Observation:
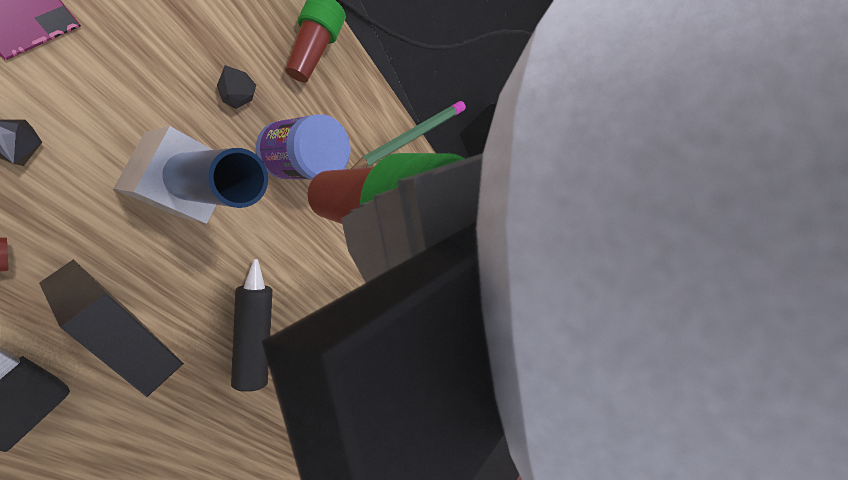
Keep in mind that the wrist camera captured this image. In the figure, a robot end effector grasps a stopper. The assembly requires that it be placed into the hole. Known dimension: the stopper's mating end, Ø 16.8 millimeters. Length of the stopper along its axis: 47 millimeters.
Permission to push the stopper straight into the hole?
No. Move the stopper 3.7 mm up in the image and 5.8 mm closer to the camera. Then guide it straight in.
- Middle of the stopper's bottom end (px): [328, 194]
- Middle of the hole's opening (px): [239, 178]
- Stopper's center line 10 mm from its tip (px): [349, 197]
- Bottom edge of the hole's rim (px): [239, 203]
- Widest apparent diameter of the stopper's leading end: 48 px
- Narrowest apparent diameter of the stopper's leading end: 41 px
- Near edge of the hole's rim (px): [213, 176]
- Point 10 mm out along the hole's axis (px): [251, 178]
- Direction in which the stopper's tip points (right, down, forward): [-0.70, -0.14, 0.70]
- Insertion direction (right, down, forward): [-0.69, -0.10, 0.71]
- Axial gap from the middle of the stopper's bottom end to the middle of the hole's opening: 48.0 mm
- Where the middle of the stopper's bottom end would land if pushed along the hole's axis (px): [256, 189]
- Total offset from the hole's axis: 6.9 mm
